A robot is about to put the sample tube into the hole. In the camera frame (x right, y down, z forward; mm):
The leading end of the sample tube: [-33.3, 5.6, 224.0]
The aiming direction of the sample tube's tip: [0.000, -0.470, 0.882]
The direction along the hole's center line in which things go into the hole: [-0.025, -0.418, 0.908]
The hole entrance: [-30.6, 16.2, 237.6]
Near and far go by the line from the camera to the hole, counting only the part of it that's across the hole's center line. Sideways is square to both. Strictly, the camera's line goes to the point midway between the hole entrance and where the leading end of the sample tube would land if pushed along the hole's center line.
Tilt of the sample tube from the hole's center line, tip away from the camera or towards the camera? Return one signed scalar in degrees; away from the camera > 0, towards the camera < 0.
-4

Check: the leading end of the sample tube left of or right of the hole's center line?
left

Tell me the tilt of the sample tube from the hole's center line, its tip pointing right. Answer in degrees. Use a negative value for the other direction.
1

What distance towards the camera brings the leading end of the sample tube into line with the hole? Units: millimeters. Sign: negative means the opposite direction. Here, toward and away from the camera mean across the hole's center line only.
-14.2
